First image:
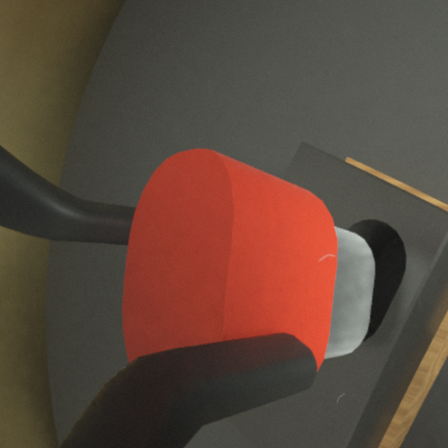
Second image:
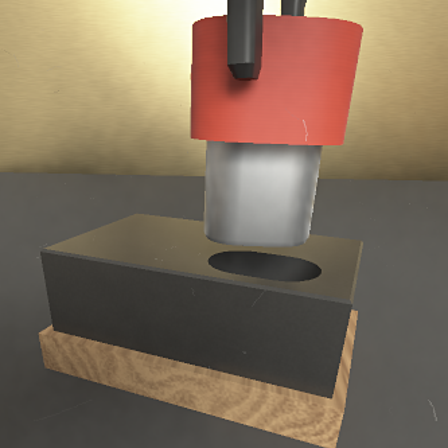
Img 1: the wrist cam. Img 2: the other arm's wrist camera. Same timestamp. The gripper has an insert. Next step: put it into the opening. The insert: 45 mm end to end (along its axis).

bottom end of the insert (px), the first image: [341, 293]
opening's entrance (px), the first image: [357, 281]
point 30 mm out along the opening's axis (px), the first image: [270, 272]
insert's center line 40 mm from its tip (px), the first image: [190, 282]
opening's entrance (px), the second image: [263, 264]
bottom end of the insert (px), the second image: [255, 237]
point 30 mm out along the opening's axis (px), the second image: [274, 145]
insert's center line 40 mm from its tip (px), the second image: [272, 57]
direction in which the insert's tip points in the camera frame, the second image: [-0.03, 0.89, 0.45]
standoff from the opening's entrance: 7.6 mm
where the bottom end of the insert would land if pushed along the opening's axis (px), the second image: [253, 265]
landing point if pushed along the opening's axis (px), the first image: [358, 294]
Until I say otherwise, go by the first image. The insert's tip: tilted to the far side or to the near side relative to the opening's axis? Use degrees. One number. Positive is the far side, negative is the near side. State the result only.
0
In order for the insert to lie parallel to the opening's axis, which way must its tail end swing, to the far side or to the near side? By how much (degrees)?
0 deg
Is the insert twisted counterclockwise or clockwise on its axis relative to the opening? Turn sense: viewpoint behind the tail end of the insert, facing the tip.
counterclockwise
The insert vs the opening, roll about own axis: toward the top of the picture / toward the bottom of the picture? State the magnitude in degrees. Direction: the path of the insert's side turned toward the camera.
up, 22 deg
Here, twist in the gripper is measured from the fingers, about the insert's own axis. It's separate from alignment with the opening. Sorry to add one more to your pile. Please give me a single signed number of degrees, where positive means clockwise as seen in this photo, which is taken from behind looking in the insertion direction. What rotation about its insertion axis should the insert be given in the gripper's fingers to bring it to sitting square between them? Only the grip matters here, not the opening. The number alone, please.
22
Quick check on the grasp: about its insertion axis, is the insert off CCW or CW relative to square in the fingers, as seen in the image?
CCW
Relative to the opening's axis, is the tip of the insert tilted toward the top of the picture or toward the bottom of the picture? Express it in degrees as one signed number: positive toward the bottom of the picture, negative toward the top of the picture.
1
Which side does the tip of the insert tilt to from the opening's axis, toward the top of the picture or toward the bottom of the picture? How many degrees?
down, 1 deg
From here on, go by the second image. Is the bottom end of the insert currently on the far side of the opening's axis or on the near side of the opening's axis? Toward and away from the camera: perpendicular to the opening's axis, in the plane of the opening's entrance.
near side
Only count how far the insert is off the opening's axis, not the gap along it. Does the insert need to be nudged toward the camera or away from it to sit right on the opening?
Away from it
